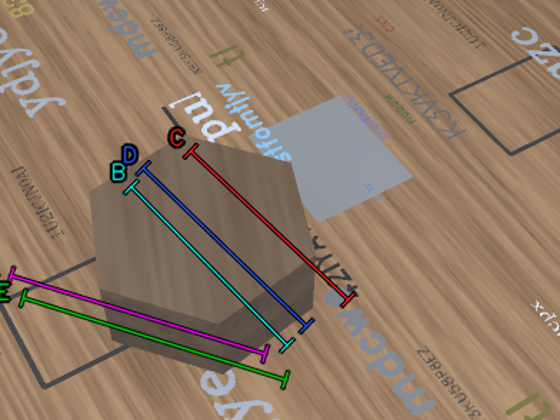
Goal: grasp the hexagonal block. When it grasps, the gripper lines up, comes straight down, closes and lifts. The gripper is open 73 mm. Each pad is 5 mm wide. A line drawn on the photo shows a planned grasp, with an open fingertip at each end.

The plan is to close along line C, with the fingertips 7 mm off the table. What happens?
It slips out as the fingers close.
